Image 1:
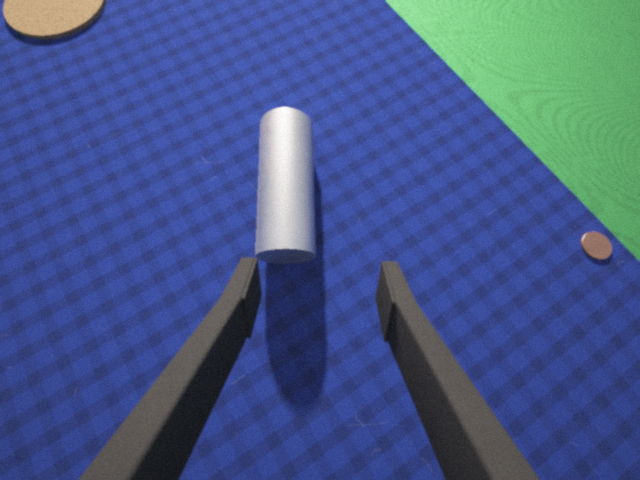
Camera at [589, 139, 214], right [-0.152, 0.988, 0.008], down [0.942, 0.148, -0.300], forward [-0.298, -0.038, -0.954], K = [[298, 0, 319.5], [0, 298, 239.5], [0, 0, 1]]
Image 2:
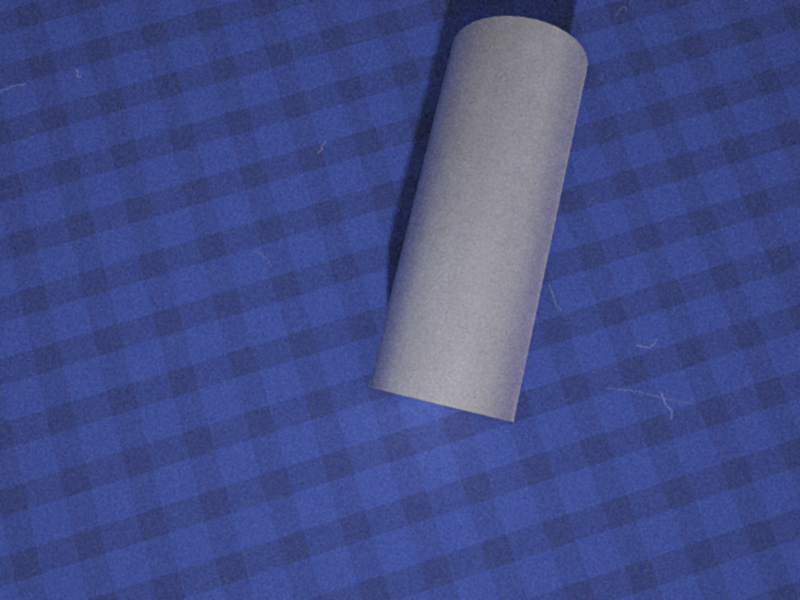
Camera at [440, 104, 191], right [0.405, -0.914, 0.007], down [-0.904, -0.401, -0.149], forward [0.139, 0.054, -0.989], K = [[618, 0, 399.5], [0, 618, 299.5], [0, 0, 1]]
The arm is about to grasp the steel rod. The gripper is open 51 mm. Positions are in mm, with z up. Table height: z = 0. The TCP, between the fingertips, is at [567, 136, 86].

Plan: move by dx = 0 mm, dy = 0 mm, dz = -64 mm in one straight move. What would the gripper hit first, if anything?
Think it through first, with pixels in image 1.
Path of the gripper's tip: [319, 279] to [318, 296]
Height above the table: 86 mm to 22 mm
Nothing is in the way.
Answer: Nothing

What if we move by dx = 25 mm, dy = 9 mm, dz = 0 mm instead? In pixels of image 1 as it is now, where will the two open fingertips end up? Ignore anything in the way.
[269, 341] and [394, 345]

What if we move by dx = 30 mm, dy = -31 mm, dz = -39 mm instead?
[204, 337] and [300, 339]

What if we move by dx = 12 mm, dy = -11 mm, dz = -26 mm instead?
[243, 307] and [344, 310]

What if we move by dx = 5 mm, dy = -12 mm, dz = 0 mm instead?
[229, 284] and [348, 288]

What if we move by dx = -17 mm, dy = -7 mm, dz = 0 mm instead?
[253, 238] and [367, 241]

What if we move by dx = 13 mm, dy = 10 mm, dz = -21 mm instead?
[282, 313] and [387, 316]

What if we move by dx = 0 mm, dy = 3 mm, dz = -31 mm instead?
[275, 288] and [371, 291]
